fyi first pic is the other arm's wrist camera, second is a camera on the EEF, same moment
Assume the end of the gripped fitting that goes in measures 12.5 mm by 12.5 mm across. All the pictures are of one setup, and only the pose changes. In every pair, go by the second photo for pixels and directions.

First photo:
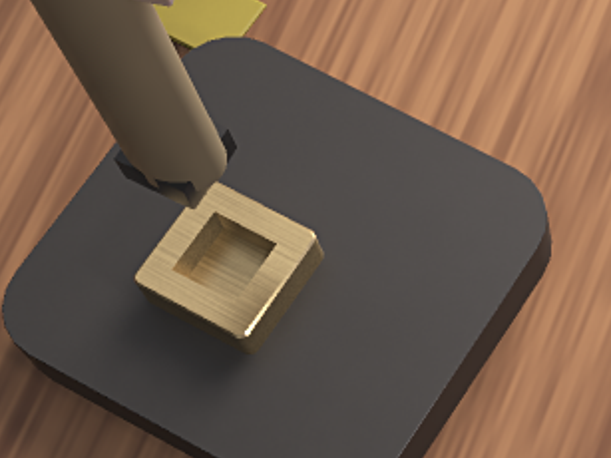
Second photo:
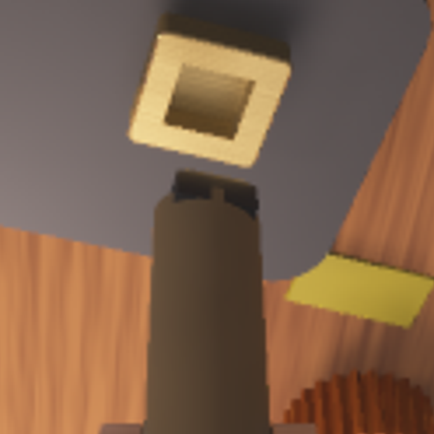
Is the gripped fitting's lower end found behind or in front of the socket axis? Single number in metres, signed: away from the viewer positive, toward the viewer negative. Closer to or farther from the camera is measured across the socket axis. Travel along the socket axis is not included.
+0.002
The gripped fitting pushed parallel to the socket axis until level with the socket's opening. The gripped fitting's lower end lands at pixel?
(206, 110)

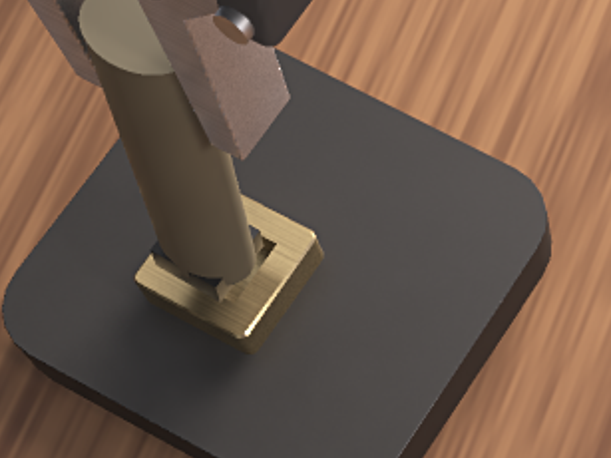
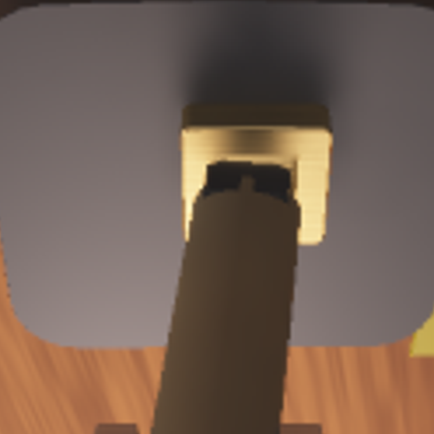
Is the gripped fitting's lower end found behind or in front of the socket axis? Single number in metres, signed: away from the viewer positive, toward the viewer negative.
-0.003
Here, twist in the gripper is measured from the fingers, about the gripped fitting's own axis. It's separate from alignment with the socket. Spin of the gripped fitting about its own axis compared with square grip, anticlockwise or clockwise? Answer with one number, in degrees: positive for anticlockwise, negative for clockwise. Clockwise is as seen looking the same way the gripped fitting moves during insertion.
0
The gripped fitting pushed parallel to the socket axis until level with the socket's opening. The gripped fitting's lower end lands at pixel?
(250, 172)

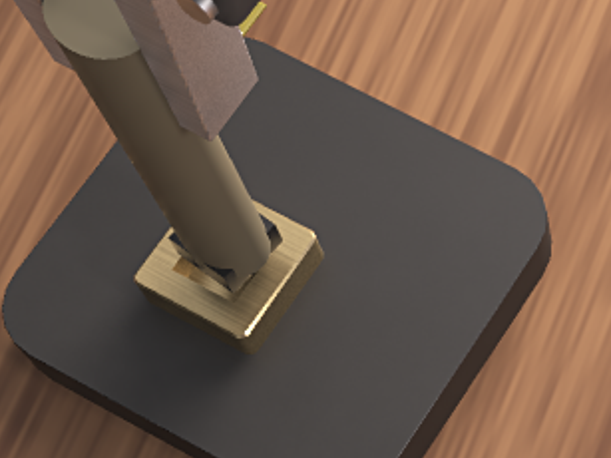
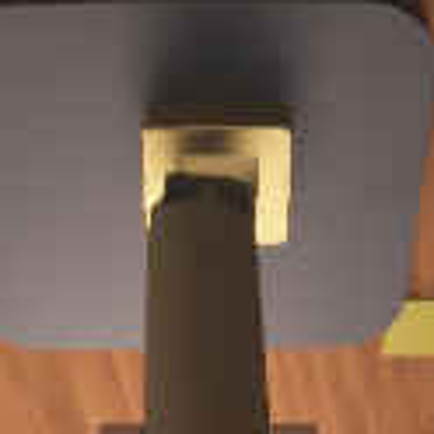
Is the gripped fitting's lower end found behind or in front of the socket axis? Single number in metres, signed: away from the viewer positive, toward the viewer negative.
+0.001
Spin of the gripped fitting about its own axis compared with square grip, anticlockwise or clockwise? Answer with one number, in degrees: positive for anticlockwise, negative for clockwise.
-8
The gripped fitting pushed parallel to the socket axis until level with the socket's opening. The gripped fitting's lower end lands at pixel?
(201, 191)

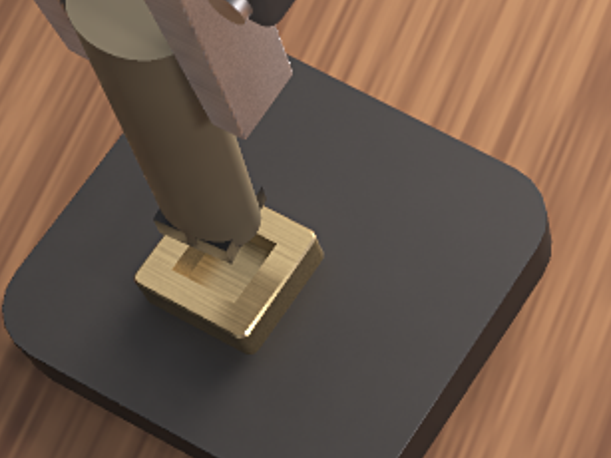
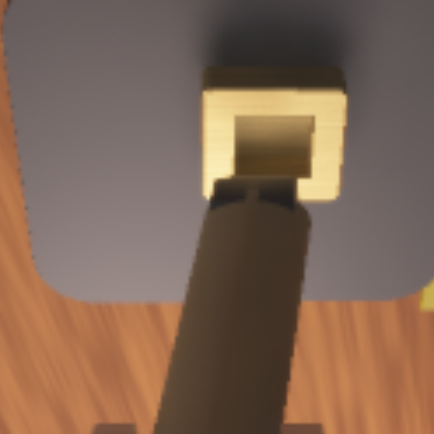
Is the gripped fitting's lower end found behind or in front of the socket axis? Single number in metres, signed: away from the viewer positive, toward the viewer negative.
0.000
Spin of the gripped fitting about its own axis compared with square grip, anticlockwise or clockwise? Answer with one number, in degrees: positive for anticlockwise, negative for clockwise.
+7
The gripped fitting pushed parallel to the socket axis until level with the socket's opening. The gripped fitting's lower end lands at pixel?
(258, 149)

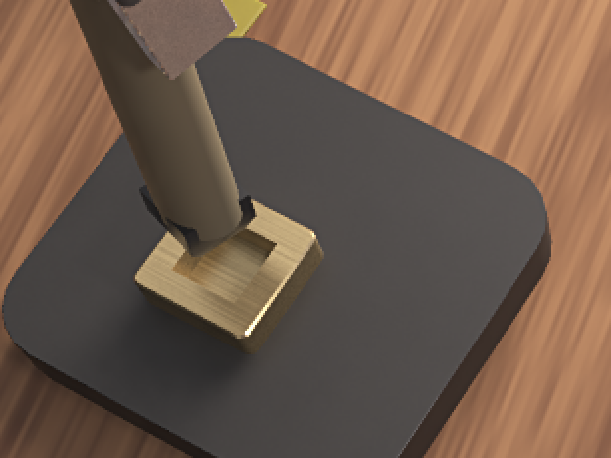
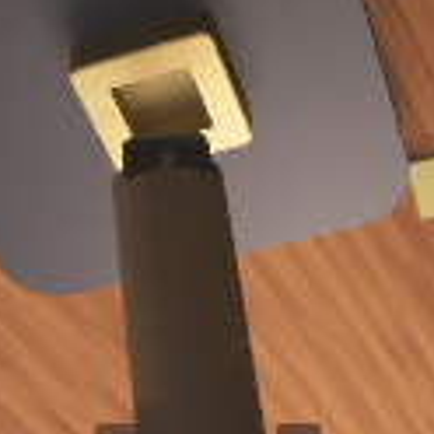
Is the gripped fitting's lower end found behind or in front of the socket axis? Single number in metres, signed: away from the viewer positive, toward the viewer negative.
0.000
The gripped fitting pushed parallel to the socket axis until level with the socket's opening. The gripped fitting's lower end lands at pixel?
(163, 108)

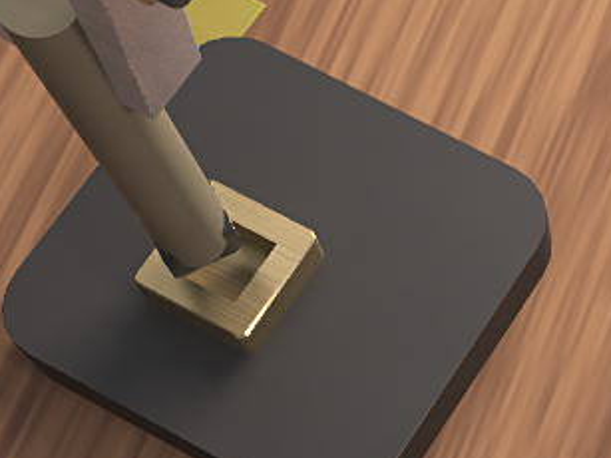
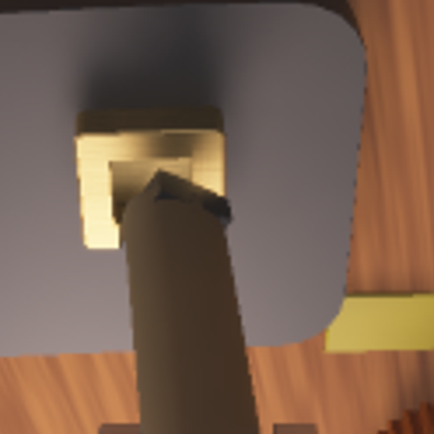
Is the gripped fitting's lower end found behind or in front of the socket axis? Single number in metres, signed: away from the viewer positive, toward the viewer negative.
-0.001
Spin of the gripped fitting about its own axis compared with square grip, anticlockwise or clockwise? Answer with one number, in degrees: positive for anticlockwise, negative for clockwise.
-32
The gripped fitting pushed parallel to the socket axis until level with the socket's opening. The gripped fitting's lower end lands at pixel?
(170, 187)
